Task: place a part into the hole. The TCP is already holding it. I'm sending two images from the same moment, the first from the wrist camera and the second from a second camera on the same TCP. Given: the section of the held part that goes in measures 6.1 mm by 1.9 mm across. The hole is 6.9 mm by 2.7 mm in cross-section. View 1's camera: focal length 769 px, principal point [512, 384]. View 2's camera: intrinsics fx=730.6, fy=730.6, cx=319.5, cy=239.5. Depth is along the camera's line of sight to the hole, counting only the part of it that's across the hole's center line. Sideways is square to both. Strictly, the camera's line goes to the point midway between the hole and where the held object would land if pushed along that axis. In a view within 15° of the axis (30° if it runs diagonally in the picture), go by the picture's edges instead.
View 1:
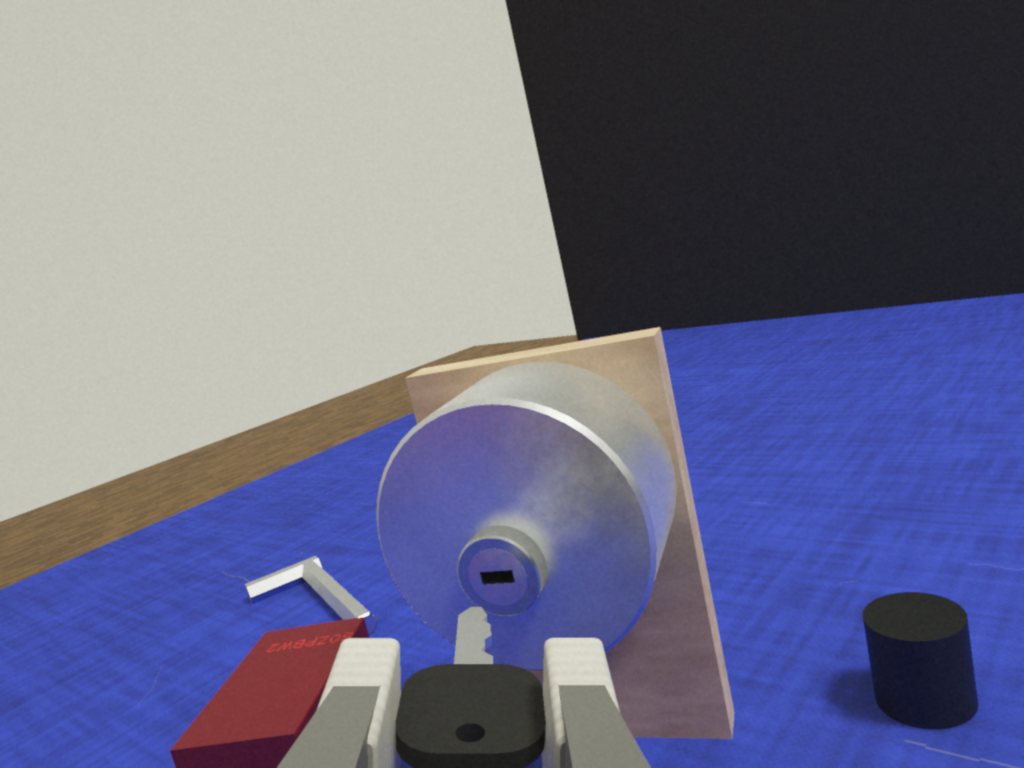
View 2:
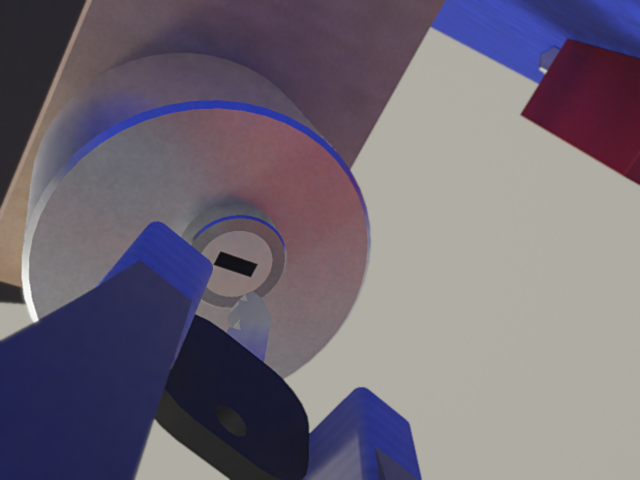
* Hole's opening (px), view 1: [497, 577]
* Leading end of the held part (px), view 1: [476, 611]
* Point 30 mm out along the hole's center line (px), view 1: [434, 667]
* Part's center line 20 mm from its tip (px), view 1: [473, 675]
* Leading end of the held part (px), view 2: [253, 299]
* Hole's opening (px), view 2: [235, 264]
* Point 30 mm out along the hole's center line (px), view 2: [281, 376]
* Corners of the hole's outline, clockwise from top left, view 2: [220, 250], [258, 264], [250, 277], [213, 264]
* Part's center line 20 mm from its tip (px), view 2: [238, 360]
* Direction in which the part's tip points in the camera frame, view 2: [0.00, -0.29, 0.96]
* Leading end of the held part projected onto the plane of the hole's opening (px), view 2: [237, 261]
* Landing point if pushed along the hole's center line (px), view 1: [497, 580]
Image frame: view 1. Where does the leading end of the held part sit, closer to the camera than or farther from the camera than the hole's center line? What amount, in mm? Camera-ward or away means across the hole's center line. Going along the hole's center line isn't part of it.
0.4 mm farther
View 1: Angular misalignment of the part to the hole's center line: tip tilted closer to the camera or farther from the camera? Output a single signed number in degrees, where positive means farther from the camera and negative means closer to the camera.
13
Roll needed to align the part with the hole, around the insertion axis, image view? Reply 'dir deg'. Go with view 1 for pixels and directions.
ccw 14
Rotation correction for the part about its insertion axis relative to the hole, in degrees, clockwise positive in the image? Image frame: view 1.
-14
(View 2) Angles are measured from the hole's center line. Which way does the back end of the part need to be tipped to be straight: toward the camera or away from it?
The back end needs to be tipped away from the camera.
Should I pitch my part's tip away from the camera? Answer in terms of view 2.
No.
